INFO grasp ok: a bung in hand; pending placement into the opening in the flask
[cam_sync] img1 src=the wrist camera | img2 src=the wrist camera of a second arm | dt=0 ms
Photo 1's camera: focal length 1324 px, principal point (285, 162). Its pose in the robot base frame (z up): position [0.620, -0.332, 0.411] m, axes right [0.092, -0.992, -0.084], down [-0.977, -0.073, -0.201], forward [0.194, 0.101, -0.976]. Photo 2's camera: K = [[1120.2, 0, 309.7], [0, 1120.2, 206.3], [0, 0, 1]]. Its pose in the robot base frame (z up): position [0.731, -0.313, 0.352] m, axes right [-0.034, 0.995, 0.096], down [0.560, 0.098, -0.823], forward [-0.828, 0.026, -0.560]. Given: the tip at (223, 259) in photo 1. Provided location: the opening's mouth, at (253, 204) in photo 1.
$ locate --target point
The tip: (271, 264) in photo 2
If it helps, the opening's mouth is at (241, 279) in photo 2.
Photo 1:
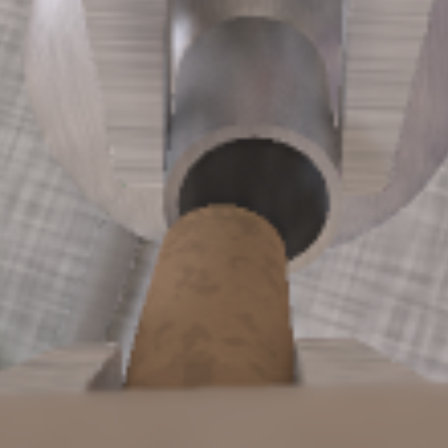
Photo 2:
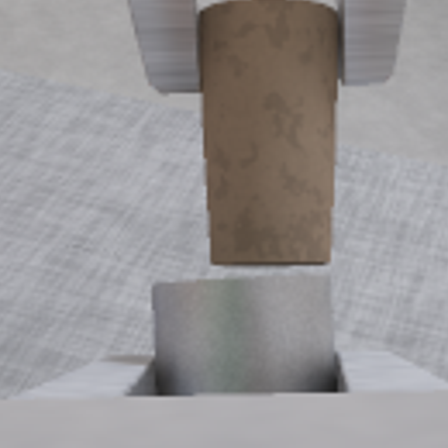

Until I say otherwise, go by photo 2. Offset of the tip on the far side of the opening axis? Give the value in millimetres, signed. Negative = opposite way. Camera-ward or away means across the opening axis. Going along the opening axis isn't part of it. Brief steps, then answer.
Photo 2: tip at (271, 264), opening at (241, 279)
Photo 1: tip at (223, 259), opening at (253, 204)
Let g be the gap along the axis, d the offset away from photo 2's camera, and s the offset to the right in photo 2
s ≈ 3.1 mm
In photo 2 it looks 1.5 mm out along the axis: 1.0 g - 0.03 d = 1.5
In photo 1 it looks 5.5 mm out along the axis: 0.5 g + 0.87 d - 0.01 s = 5.5
Solving: g = 1.7 mm, d = 5.4 mm
=> 5.4
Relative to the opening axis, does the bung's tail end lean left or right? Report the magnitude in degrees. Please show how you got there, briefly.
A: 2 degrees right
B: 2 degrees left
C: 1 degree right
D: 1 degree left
Tip at (271, 264)
20 mm back along its center line: (269, 79)
If it were straight, that would be at (261, 79)
The difference has a component of 7.8 px right
At about 9.25 px/mm, that's 7.8 / 9.25 = 0.8 mm
Its tail end leans asin(0.8 / 20) = 2° that way, so its tip points left
=> A
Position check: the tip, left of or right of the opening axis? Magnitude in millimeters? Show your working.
Tip at (271, 264), opening at (241, 279)
Gap along the axis ≈ 1.6 mm
Pushed straight in, it lands at (271, 279)
Its miss has a component of 30.3 px right
Scale that way ≈ 9.63 px/mm
Offset = 30.3 / 9.63 = 3.1 mm
=> Right, 3.1 mm
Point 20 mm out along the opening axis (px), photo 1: (255, 319)
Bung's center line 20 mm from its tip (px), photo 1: (210, 382)
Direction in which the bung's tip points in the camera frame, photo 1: [0.01, -0.47, 0.88]
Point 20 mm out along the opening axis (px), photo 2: (231, 85)
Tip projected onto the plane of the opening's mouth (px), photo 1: (223, 251)
